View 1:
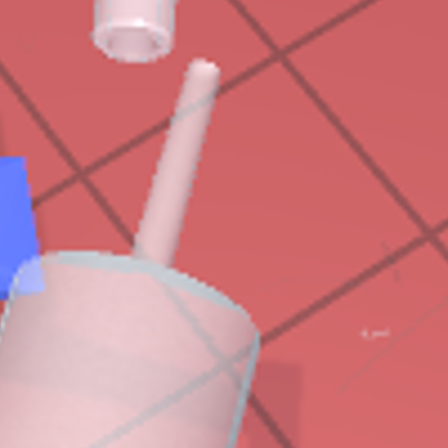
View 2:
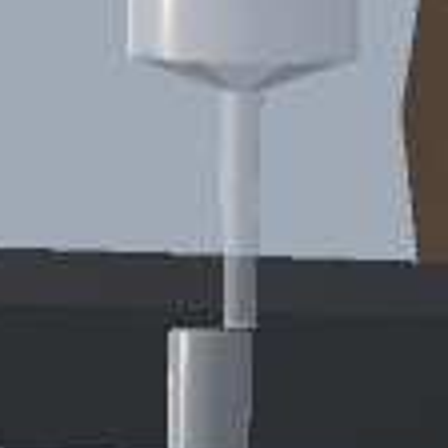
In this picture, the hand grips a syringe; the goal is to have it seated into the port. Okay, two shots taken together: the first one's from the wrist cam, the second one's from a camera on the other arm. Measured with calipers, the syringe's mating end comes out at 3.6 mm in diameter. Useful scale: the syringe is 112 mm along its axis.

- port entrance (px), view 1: [132, 44]
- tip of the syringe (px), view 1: [204, 70]
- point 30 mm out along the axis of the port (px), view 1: [106, 362]
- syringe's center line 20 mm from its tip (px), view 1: [149, 267]
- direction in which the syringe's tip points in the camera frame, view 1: [0.29, -0.84, 0.45]
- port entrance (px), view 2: [210, 329]
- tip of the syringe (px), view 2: [239, 325]
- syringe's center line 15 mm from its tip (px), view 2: [241, 160]
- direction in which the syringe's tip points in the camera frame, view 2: [-0.01, 1.00, -0.02]
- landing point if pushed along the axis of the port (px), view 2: [239, 330]
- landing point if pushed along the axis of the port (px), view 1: [205, 65]

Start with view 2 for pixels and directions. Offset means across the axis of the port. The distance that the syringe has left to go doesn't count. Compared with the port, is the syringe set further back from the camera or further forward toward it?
Further back

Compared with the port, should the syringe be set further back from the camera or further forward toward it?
Further forward

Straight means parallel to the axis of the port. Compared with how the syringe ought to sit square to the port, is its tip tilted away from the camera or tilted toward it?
Away from the camera

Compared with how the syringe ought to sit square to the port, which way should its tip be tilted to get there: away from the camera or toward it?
Toward it

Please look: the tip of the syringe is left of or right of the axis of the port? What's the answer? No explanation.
right

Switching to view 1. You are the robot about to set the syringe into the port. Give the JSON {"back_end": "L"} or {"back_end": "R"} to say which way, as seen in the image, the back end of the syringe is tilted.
{"back_end": "L"}

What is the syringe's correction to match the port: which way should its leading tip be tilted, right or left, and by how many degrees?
Left, 10 degrees

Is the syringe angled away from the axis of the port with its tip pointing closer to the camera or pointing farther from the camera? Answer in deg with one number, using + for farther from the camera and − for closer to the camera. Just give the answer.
1

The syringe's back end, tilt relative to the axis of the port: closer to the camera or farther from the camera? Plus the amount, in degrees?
1° closer
